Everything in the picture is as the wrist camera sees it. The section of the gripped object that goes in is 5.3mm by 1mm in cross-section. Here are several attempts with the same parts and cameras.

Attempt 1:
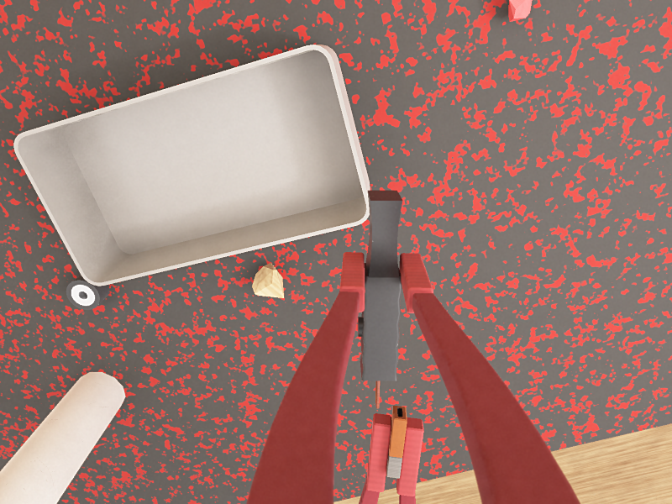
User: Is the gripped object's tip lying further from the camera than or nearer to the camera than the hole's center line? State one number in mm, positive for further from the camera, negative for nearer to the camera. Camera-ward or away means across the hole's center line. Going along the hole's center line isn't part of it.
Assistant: -2

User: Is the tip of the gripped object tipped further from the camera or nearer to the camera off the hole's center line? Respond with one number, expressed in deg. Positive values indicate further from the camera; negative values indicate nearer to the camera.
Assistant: 7.3

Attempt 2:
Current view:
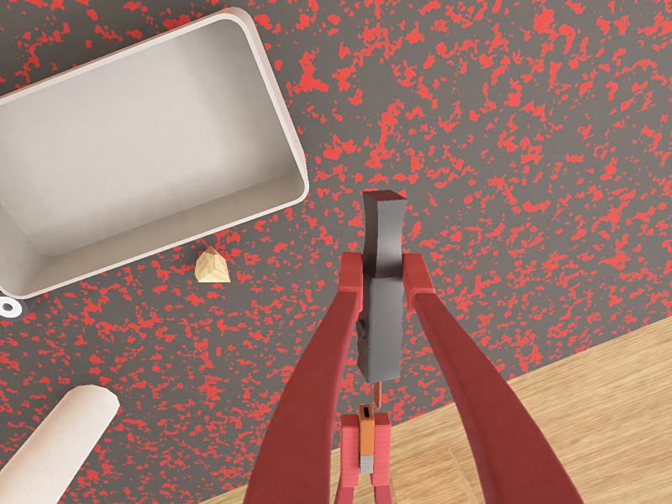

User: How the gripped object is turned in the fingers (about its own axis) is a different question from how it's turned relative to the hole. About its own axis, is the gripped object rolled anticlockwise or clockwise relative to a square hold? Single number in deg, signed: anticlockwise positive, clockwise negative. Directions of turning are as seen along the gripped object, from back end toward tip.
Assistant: 18.4

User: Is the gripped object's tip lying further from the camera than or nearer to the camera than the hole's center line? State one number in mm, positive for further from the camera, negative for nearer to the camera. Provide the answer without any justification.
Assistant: 1

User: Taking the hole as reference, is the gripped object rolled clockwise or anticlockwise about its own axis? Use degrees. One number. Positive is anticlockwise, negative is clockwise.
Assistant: 12.3

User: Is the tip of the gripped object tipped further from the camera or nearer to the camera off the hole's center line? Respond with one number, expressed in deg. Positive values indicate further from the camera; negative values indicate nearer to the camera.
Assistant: 0.0

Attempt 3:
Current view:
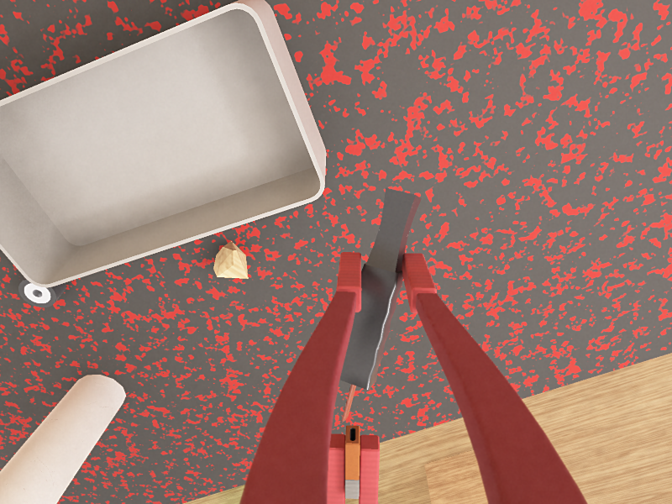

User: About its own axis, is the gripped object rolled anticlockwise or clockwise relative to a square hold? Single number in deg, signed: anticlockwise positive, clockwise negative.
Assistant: -15.1

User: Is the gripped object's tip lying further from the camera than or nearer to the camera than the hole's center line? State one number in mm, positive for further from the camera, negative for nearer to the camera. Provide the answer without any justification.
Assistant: 0

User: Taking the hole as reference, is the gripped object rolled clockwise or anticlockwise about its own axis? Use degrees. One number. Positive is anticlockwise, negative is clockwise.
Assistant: -17.0

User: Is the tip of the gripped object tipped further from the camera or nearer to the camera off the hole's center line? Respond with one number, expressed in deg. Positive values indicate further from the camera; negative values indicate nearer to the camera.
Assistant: -15.5

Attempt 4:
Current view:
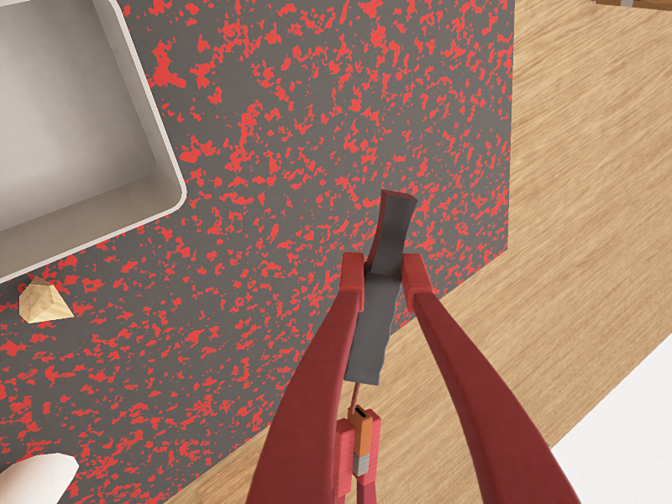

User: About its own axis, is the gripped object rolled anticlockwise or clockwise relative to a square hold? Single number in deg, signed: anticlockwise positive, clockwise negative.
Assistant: 4.1

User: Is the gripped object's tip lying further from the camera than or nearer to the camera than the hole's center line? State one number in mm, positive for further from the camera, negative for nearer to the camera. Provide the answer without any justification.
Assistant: -3

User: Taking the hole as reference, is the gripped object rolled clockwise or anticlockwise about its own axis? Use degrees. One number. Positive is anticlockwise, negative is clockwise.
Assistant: -31.4

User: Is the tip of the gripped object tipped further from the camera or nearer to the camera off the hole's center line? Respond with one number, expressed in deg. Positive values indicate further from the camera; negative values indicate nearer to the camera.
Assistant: -4.7

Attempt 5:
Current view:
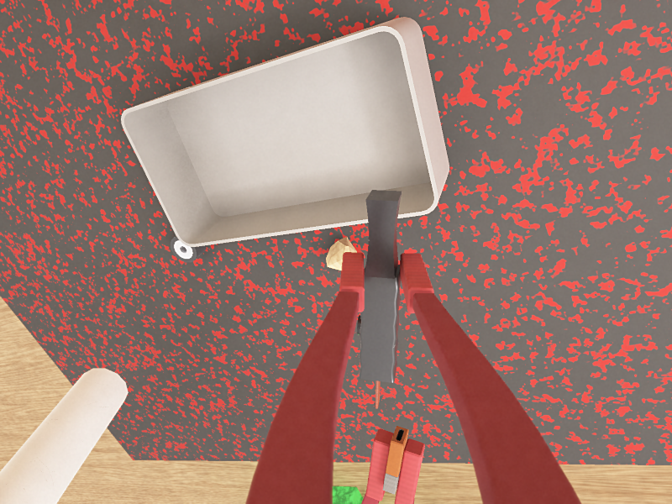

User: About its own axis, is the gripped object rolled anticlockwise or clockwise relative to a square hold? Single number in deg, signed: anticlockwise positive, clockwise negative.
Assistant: -9.1

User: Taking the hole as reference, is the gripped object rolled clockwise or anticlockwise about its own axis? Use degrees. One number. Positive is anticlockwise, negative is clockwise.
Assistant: 9.3

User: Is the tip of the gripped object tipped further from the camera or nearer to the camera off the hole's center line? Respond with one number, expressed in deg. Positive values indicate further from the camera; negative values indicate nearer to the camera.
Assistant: -0.9
